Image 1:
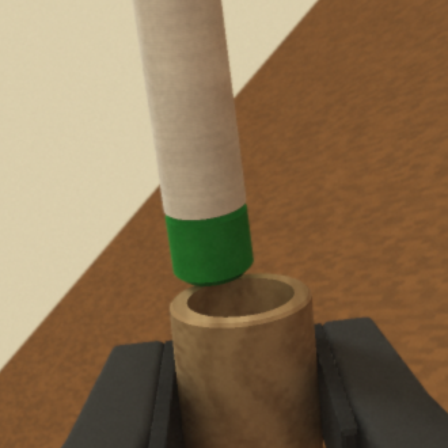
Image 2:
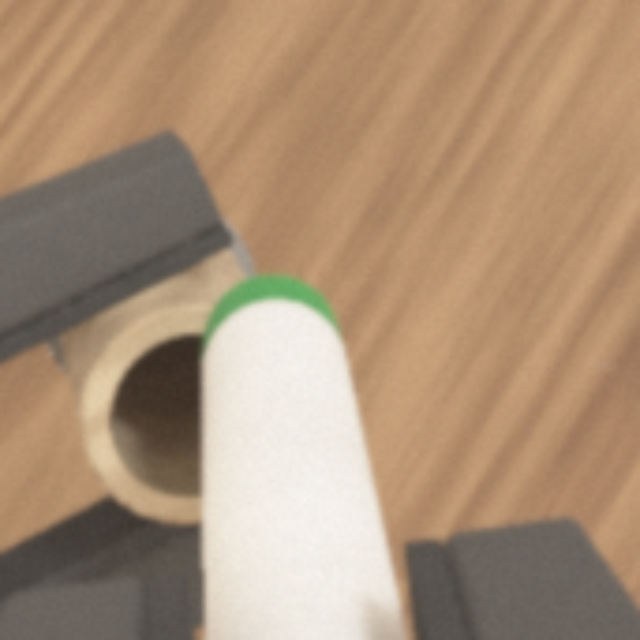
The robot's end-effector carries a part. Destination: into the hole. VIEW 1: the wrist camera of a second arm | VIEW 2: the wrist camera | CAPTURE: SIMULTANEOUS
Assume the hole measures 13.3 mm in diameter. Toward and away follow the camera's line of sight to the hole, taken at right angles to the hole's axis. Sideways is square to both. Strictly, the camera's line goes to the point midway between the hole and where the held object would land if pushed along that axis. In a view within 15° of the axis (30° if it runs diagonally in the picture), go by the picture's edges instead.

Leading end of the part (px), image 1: (214, 271)
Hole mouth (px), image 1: (240, 296)
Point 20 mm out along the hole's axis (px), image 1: (226, 137)
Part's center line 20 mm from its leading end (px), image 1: (194, 125)
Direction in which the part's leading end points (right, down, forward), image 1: [0.09, 0.96, 0.28]
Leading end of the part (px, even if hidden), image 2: (271, 337)
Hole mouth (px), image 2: (194, 415)
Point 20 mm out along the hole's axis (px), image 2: (225, 494)
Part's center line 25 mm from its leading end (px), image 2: (281, 432)
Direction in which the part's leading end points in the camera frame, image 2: [-0.11, -0.10, 0.99]
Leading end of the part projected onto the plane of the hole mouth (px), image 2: (269, 334)
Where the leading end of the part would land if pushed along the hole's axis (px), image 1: (215, 278)
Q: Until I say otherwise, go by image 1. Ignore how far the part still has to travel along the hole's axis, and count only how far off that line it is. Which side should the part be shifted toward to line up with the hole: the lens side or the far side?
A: the lens side
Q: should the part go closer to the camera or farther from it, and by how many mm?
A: closer to the camera, 8 mm
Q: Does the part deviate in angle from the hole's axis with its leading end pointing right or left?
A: Right
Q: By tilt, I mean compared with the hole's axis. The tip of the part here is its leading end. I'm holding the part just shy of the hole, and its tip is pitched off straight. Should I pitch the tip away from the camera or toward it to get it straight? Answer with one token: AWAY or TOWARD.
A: TOWARD
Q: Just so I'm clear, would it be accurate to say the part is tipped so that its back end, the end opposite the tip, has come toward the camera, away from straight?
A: Yes
